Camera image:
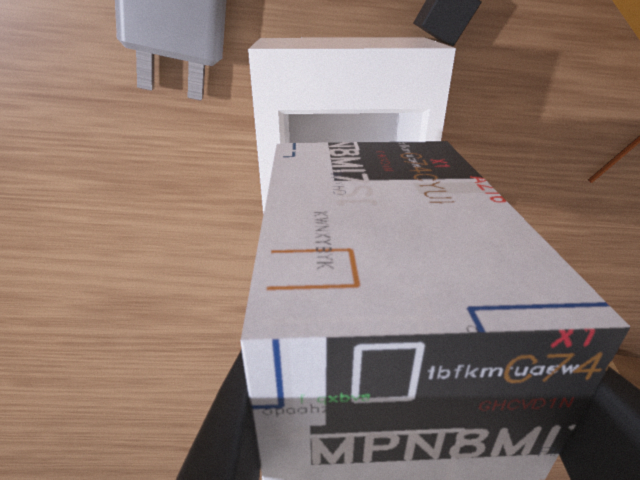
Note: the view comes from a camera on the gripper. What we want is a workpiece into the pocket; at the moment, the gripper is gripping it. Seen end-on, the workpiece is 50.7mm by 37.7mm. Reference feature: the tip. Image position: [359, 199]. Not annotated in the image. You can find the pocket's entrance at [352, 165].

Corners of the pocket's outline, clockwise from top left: [283, 115], [423, 113], [411, 208], [288, 211]
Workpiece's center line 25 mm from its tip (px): [370, 240]
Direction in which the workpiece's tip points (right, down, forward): [-0.05, -0.52, 0.85]
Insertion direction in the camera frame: [-0.04, -0.52, 0.85]
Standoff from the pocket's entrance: 41.2 mm
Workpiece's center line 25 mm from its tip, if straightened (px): [370, 240]
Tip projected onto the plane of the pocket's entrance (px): [347, 154]

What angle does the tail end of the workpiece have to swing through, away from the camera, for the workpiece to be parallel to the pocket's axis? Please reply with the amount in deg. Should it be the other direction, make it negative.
0

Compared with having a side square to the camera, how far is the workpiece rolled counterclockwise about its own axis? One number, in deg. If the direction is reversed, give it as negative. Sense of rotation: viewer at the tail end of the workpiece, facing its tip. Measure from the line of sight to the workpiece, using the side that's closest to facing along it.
-16

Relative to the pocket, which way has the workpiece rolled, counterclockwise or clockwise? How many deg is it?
0 deg

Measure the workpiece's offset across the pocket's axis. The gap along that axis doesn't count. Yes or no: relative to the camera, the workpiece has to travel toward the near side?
No

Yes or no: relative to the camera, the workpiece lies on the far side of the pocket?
No
